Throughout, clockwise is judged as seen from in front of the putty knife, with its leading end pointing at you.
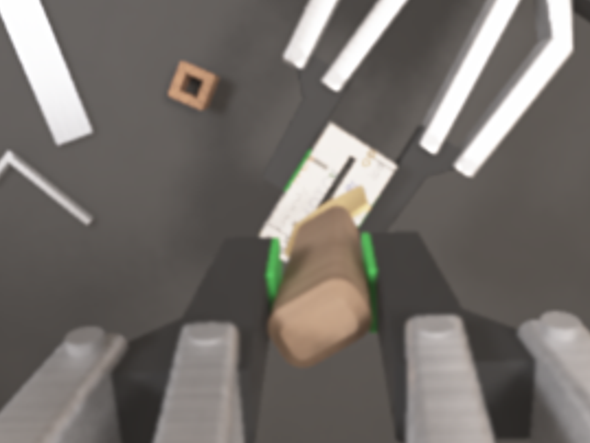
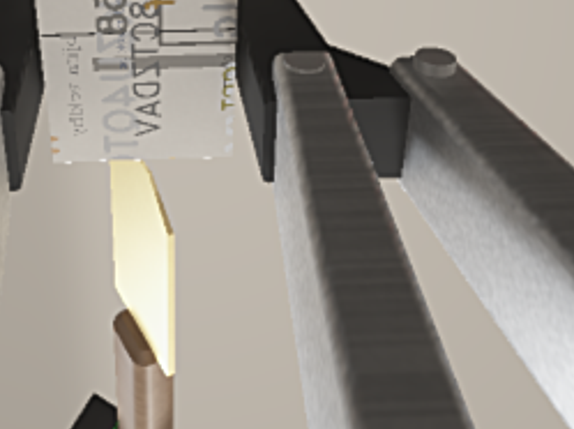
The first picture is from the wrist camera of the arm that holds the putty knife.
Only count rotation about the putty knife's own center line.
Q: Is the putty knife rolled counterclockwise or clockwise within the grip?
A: clockwise
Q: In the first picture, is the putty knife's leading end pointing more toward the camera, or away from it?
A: away
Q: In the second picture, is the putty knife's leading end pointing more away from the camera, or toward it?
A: toward
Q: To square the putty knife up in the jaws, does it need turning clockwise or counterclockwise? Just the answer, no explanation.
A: counterclockwise
